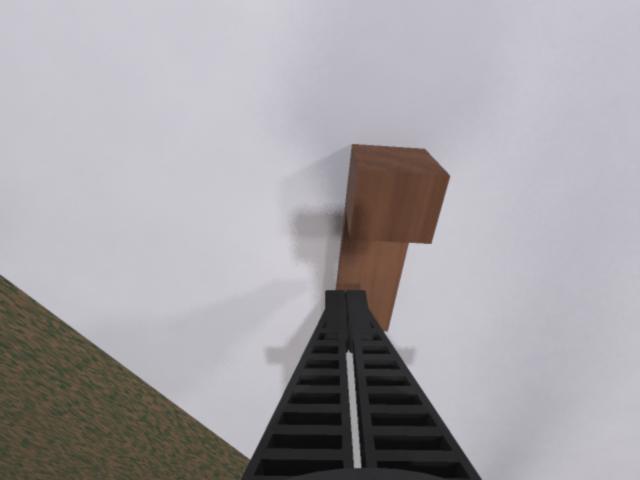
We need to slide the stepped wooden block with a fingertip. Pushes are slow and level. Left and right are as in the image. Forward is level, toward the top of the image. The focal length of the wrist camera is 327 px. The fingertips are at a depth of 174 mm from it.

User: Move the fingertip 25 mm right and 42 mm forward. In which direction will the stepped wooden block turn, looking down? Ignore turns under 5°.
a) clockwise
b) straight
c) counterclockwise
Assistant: b
